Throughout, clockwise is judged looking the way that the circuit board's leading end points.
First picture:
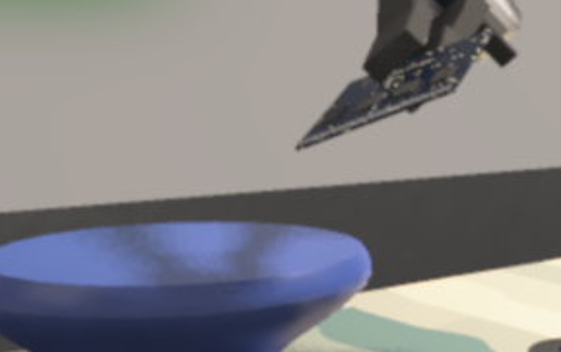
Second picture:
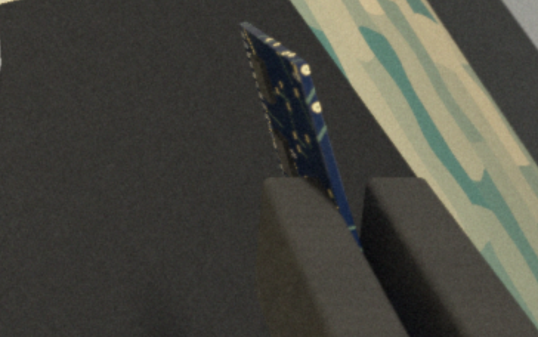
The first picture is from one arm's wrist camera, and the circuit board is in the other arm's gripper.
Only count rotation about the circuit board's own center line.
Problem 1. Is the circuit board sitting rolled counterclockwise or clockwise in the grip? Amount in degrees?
16.2° counterclockwise
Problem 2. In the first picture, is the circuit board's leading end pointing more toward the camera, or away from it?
Toward
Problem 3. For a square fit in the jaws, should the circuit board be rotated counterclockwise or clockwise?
Clockwise
